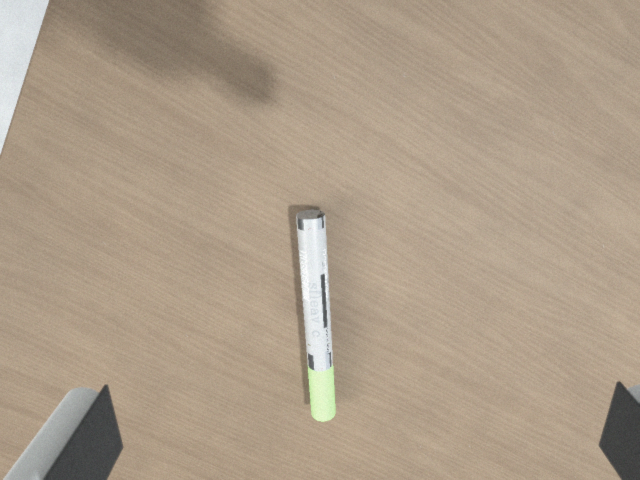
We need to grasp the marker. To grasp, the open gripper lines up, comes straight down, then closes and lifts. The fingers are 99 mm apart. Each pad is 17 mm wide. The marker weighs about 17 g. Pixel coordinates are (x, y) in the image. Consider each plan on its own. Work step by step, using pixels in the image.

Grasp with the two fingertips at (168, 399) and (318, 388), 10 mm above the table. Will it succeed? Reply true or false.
Way in: a finger hits the marker at (321, 385).
Answer: false

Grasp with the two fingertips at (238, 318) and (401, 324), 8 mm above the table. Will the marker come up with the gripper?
Way in: clear.
The fingers overlap it by 8 mm from their tips.
Width at the pads: 16 mm
Once gripped, the pads press on it about 5° from head-on.
Weight: about 17 g
Center of mass: (317, 323), 2 mm horizontally from the middle of where it's gripped
The pads can hold that.
Answer: Yes.

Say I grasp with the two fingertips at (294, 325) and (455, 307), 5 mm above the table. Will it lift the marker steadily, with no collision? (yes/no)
Way in: clear.
The fingers overlap it by 11 mm from their tips.
Width at the pads: 15 mm
Once gripped, the pads press on it head-on.
Weight: about 17 g
Center of mass: (317, 323), 2 mm horizontally from the middle of where it's gripped
The pads can hold that.
Answer: yes

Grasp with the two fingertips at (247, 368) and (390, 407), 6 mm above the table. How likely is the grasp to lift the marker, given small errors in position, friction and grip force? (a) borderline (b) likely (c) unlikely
Way in: clear.
The fingers overlap it by 10 mm from their tips.
Width at the pads: 22 mm
Once gripped, the pads press on it head-on.
Weight: about 17 g
Center of mass: (317, 323), 52 mm horizontally from the middle of where it's gripped
The pads can hold that.
Answer: b

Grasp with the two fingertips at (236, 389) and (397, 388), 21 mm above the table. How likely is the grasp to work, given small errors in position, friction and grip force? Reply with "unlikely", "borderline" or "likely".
Way in: clear.
Between the pads: nothing. They close 5 mm short of it.
Answer: unlikely
